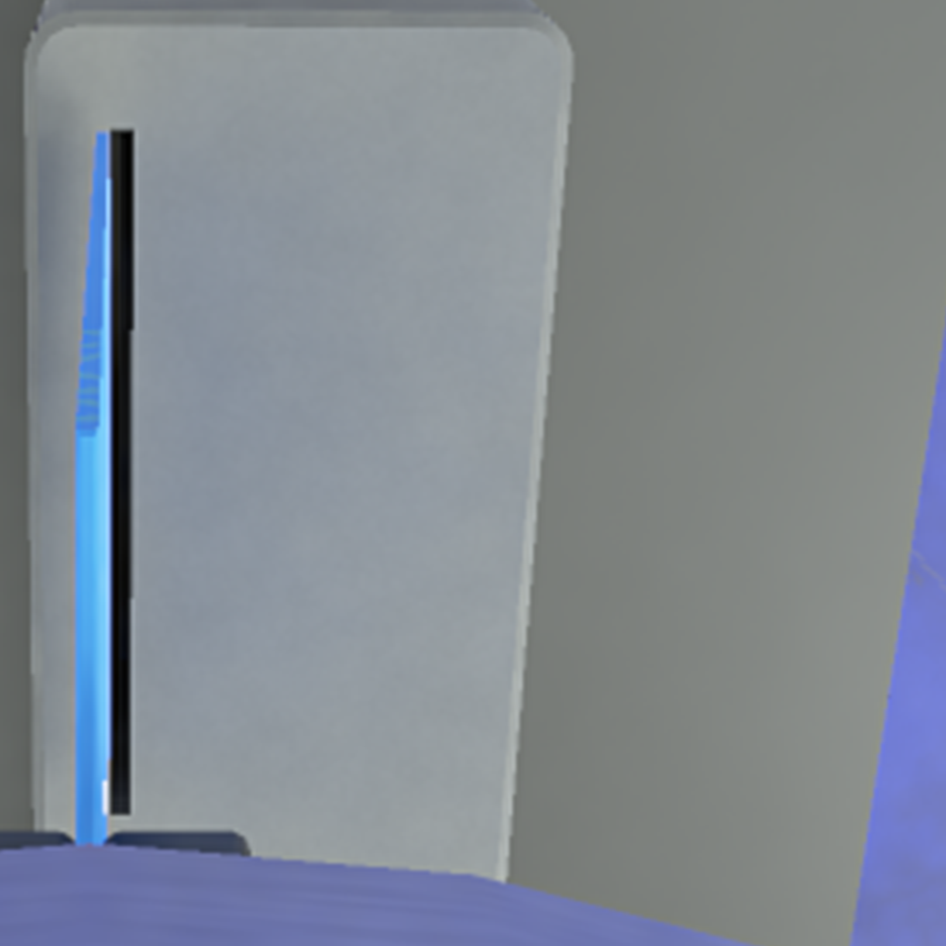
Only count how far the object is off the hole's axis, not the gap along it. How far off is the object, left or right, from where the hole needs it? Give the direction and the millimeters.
1.4 mm left
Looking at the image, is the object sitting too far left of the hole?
Yes
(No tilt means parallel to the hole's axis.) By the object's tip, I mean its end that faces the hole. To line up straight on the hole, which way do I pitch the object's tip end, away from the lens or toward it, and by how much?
Toward the lens, 2°
